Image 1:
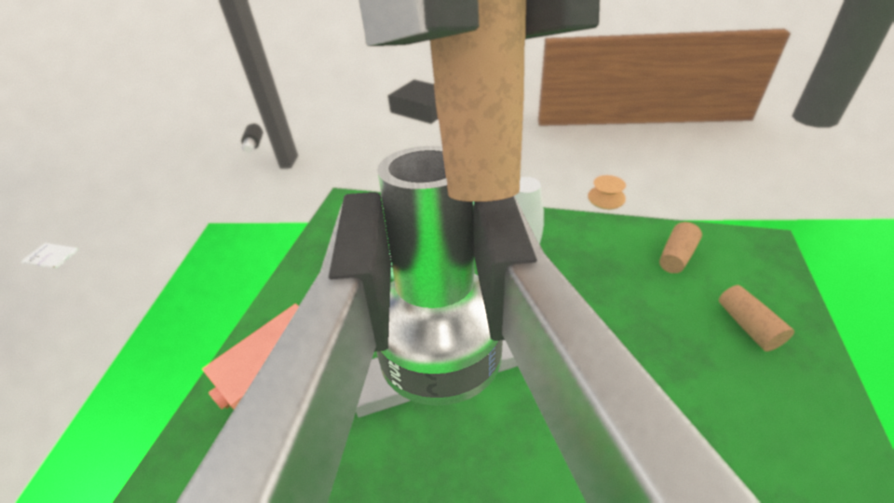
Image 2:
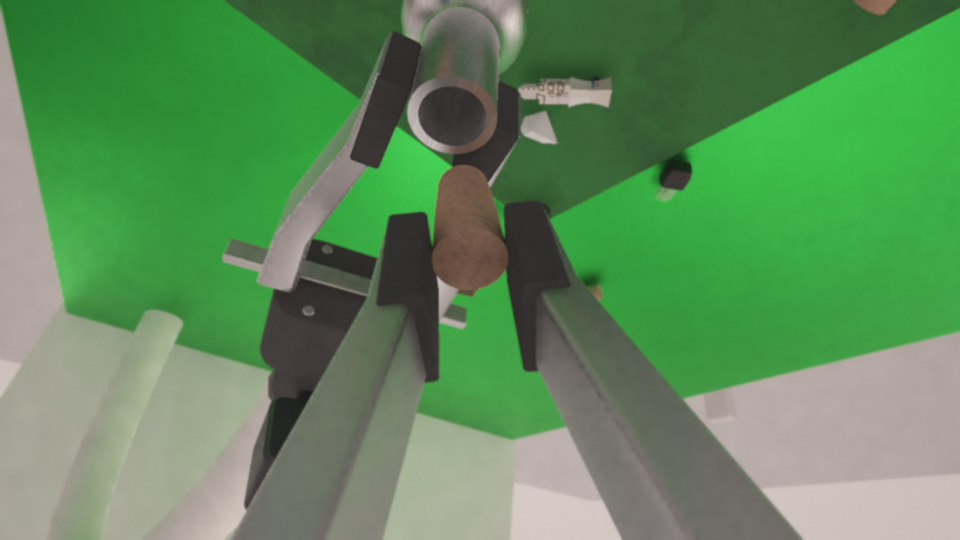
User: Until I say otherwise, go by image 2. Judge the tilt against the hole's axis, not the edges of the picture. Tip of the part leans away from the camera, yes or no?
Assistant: Yes
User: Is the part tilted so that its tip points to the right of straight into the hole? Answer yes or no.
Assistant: no
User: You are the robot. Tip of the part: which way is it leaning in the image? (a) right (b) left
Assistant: b
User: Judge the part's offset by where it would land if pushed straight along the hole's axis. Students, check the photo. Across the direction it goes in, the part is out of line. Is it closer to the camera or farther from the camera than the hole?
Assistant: Farther
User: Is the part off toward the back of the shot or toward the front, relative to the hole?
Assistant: Toward the back
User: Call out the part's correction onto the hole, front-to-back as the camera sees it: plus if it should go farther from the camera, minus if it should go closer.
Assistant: -22.7 mm
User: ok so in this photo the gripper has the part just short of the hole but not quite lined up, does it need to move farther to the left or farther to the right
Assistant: farther to the left
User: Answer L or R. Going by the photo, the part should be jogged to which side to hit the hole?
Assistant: L
